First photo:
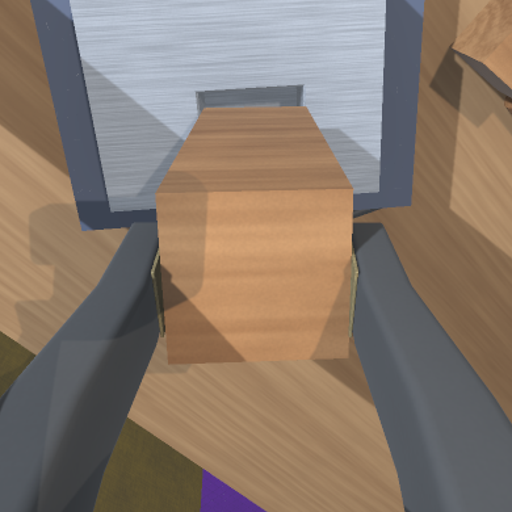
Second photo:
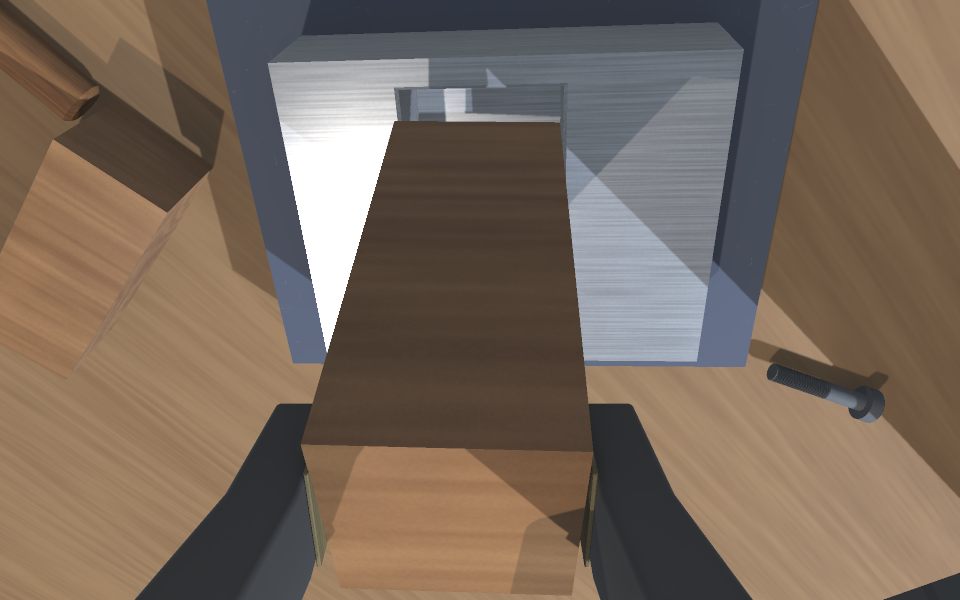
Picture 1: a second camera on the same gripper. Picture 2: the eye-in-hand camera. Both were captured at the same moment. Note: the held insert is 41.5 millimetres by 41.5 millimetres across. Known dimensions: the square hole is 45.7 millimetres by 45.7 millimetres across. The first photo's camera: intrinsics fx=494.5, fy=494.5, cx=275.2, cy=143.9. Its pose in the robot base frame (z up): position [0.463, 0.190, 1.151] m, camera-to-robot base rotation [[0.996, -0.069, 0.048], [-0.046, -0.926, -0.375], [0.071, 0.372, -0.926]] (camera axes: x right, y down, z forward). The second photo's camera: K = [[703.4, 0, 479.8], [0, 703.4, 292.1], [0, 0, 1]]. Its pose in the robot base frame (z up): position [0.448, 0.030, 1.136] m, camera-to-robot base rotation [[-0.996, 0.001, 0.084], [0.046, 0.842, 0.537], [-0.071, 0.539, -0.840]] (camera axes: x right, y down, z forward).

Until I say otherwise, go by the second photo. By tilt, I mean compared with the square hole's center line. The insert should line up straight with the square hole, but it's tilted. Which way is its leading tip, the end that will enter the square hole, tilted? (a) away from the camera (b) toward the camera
b
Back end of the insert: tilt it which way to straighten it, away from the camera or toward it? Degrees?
Toward the camera, 7.2°
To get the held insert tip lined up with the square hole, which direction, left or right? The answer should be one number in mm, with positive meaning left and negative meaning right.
-0.4
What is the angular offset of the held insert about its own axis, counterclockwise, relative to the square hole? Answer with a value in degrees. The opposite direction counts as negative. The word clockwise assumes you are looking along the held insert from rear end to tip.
-2.5
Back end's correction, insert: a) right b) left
b
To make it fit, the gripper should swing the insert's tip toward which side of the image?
Right
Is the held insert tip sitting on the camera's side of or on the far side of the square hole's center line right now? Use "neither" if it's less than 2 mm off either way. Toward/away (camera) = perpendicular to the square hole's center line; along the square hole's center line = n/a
neither
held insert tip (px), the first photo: [256, 156]
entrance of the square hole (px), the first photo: [254, 139]
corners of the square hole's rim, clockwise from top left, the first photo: [197, 93], [303, 86], [305, 181], [208, 188]
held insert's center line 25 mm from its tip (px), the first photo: [256, 174]
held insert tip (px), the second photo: [477, 192]
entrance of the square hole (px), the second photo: [483, 167]
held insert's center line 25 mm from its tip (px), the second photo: [473, 247]
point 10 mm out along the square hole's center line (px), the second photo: [481, 181]
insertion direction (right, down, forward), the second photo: [0.07, -0.54, 0.84]
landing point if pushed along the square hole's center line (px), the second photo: [482, 165]
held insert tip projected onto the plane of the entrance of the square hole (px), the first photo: [254, 140]
